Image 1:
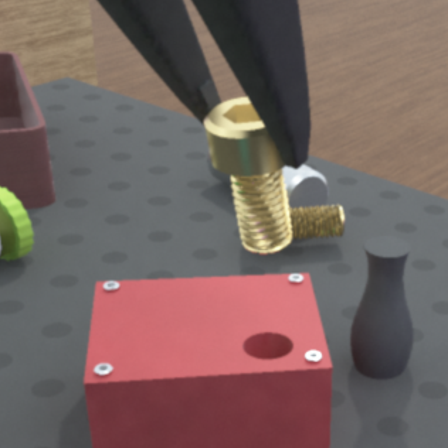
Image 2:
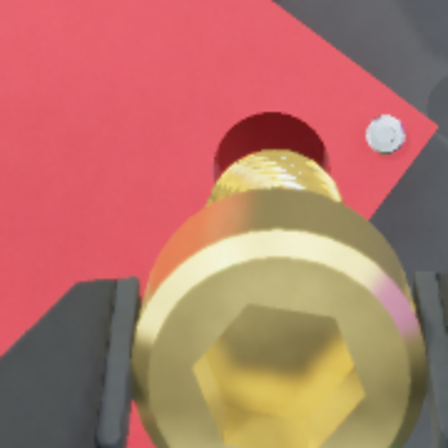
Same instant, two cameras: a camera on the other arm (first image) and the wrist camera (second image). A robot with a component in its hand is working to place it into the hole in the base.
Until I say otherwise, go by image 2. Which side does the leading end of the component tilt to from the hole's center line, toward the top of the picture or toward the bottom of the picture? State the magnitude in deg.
8.9° up

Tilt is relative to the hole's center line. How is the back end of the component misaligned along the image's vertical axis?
Tilted down

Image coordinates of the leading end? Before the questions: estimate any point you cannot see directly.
[275, 214]

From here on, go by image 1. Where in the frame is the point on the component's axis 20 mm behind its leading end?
[258, 185]

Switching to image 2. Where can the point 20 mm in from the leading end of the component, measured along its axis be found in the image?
[276, 277]

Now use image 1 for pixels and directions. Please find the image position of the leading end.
[267, 240]

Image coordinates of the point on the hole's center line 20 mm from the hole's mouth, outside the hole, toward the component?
[267, 294]

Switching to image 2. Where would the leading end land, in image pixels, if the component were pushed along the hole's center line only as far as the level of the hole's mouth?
[271, 169]

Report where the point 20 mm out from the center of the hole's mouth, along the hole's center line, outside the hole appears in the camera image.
[273, 190]

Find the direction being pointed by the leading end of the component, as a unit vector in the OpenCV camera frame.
[0.01, -0.16, 0.99]

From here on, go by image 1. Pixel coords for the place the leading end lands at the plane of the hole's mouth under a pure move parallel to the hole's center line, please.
[268, 345]

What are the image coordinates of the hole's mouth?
[268, 345]

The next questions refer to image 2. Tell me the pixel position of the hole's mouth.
[271, 170]

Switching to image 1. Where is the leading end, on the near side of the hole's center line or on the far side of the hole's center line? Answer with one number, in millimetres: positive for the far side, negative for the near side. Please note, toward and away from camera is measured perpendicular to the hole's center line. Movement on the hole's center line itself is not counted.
0.1

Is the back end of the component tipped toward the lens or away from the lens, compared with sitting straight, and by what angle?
Toward the lens, 5.7°

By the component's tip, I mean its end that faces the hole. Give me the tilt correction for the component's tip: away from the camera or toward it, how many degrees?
Toward the camera, 5.7°
